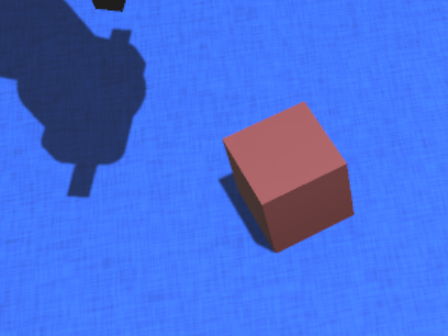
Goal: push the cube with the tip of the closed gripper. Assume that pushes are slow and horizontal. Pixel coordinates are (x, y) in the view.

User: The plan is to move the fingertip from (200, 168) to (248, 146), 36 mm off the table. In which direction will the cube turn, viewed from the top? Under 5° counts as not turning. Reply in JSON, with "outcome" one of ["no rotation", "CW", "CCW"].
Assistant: {"outcome": "CW"}
